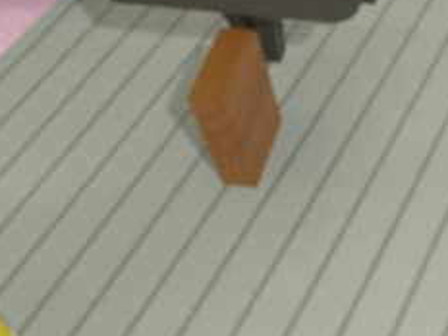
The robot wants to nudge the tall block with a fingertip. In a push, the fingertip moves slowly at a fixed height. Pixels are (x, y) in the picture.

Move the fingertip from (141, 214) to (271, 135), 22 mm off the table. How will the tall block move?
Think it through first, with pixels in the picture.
In the picture, it goes mostly right.
The center of mass is at (239, 110). Projected to the push's height, it's at (243, 122).
The push's line passes below the center of mass.
Pushing right, below the center of mass, turns it counterclockwise.
Answer: It slides, and turns counterclockwise by about 35° (seen from above).
